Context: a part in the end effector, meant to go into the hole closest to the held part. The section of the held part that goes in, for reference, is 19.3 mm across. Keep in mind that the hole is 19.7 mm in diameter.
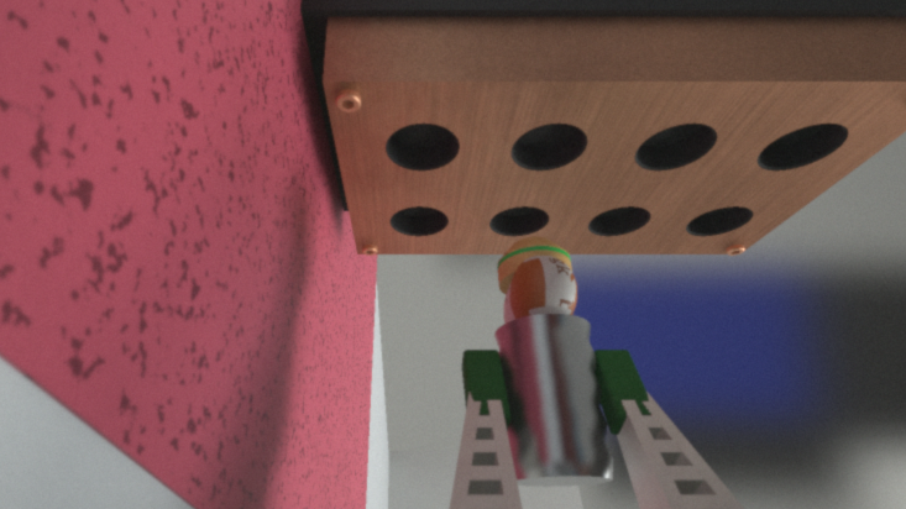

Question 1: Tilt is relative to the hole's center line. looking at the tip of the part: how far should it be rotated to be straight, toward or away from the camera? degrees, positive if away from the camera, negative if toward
-3°
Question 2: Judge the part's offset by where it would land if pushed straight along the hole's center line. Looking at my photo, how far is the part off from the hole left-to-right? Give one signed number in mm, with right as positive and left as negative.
-7.7 mm
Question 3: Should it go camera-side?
Yes.
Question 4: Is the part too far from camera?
Yes
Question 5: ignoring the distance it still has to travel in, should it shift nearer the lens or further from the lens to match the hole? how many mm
nearer the lens, 4.9 mm
